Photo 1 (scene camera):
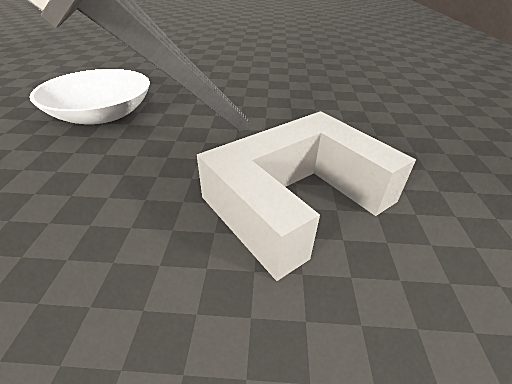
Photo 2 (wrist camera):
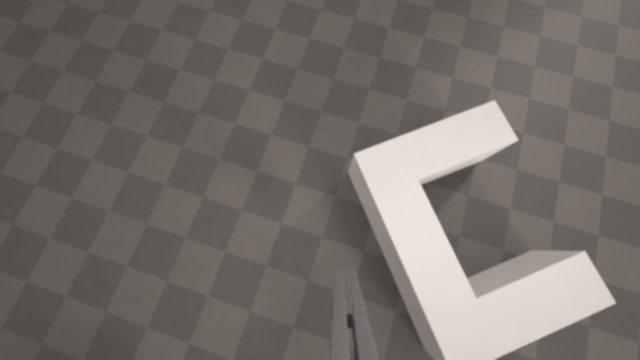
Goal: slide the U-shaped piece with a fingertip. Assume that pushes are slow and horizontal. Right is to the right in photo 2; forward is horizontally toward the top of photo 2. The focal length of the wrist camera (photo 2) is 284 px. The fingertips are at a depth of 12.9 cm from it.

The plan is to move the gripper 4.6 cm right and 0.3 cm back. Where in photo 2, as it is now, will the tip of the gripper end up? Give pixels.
(447, 282)

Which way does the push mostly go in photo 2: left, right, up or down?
right

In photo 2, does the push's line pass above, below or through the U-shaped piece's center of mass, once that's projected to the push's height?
Below it

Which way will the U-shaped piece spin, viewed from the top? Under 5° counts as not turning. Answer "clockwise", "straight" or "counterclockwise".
counterclockwise

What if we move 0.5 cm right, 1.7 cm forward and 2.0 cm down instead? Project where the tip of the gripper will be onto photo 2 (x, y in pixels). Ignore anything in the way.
(350, 239)

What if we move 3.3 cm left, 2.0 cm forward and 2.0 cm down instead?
(280, 232)

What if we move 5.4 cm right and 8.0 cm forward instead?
(445, 114)
